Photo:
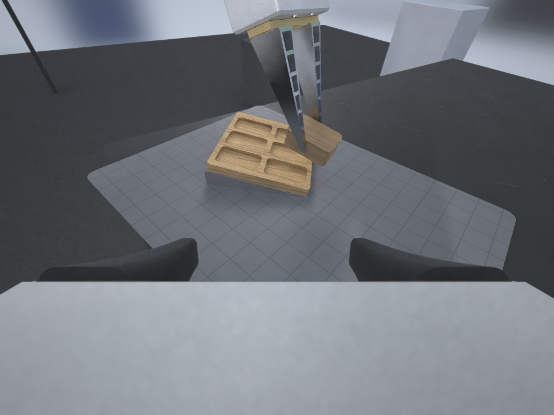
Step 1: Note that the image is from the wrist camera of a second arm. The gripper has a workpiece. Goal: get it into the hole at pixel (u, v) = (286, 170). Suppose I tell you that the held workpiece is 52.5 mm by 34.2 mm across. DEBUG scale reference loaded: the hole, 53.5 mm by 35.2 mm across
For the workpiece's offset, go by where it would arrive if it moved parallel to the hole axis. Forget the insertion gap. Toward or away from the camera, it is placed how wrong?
Too much toward the camera
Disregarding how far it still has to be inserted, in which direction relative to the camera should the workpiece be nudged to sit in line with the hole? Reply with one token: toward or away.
away
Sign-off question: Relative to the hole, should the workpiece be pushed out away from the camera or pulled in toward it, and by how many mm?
Out away from the camera, 4 mm
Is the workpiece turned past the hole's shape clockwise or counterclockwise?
clockwise
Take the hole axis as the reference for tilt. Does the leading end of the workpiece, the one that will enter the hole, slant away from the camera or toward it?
away
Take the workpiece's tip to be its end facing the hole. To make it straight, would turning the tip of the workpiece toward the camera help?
Yes
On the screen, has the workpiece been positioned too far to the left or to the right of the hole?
It has been positioned too far to the right.
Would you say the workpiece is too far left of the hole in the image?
No
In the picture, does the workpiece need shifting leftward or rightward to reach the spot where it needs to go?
It needs shifting leftward.
